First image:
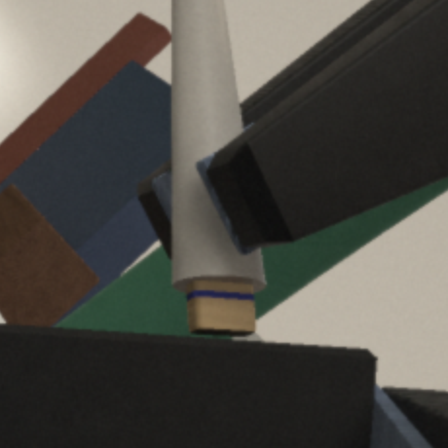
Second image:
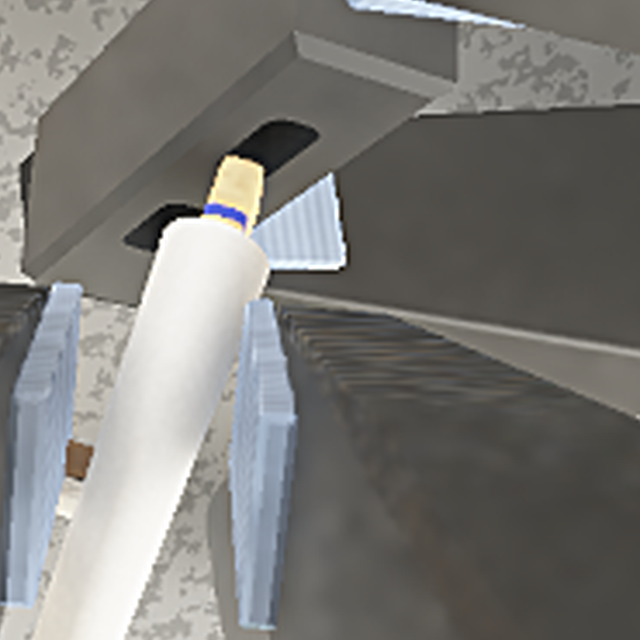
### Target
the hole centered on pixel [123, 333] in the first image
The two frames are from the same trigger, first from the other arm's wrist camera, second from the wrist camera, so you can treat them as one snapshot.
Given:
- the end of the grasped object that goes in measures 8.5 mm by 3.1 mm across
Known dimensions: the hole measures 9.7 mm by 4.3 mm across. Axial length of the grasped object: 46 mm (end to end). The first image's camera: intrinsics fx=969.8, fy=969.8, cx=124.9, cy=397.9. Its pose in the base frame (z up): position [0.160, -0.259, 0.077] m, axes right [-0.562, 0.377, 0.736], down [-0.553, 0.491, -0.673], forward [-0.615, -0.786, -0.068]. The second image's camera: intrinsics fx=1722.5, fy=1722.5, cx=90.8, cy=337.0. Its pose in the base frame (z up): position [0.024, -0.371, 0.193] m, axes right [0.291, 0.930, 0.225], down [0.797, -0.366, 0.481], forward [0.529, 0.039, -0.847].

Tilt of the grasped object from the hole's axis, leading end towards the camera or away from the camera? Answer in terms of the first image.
Towards
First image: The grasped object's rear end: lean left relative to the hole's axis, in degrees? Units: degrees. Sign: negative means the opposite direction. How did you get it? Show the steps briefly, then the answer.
Leading end at (223, 332)
30 mm back along its center line: (206, 106)
If it were straight, that would be at (241, 85)
The difference has a component of 31.6 px left
At about 8.03 px/mm, that's 31.6 / 8.03 = 3.9 mm
Its rear end leans asin(3.9 / 30) = 7° that way, so its leading end points right
So: +7
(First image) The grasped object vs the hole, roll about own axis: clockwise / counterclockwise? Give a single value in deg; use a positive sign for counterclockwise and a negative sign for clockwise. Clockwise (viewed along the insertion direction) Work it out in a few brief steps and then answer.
Across its leading end, its midline runs from (193, 330) to (251, 334)
Matched to the hole, that would run from (189, 334) to (256, 330)
So it's rolled about 25° counterclockwise
So: +25
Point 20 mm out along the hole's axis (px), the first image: (134, 170)
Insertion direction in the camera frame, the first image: [-0.07, 1.00, 0.03]
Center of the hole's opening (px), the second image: (166, 228)
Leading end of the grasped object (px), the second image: (241, 183)
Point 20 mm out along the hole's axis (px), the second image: (146, 471)
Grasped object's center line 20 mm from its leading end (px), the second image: (151, 433)
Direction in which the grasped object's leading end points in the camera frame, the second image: [0.34, -0.89, 0.30]
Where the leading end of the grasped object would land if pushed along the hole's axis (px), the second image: (242, 172)
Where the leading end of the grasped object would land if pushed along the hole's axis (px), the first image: (222, 340)
